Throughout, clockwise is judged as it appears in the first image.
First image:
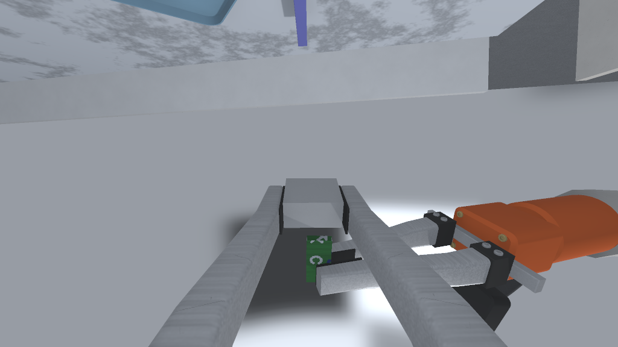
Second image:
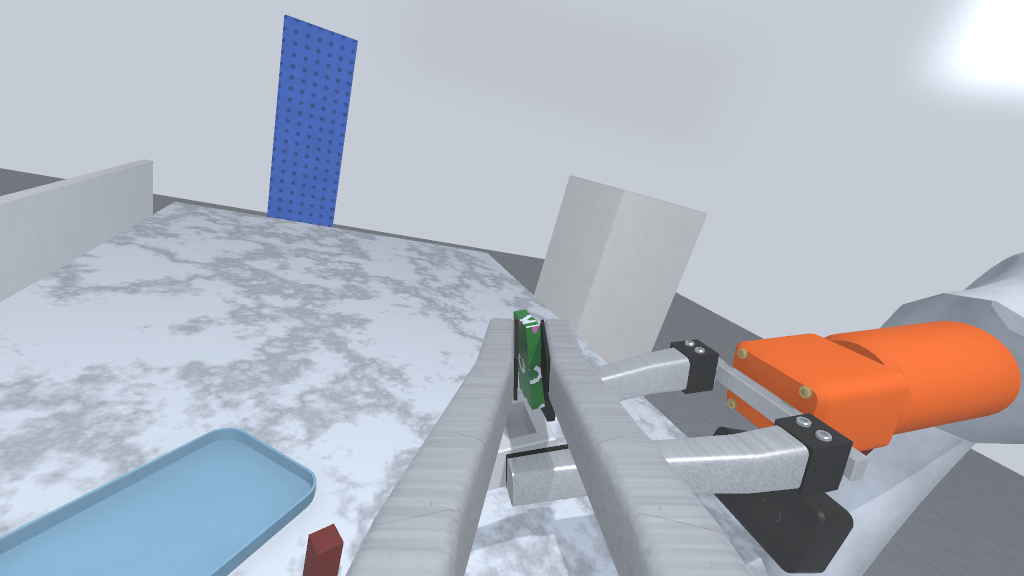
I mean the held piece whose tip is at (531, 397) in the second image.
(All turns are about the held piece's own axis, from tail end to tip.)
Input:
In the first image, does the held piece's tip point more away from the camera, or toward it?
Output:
Toward

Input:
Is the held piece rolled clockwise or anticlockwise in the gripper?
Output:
Clockwise
